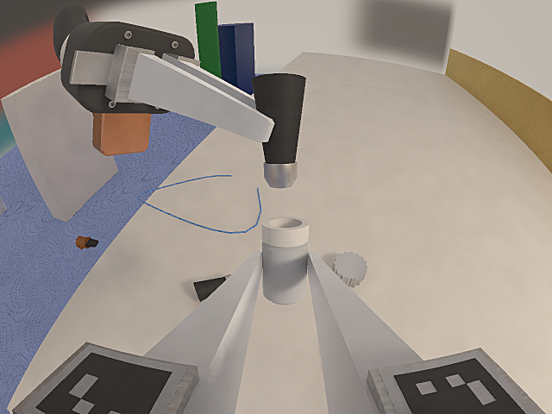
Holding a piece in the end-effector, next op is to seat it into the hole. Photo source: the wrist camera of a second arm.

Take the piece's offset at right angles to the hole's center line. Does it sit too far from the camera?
No.
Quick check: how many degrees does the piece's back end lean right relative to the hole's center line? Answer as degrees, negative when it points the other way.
-1
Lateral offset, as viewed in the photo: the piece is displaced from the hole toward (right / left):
Left
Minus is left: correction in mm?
2 mm
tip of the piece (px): [280, 186]
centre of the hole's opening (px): [285, 222]
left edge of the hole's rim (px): [268, 222]
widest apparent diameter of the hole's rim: 34 px
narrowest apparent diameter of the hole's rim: 10 px
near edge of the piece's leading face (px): [280, 188]
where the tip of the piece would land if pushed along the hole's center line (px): [280, 227]
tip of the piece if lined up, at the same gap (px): [285, 183]
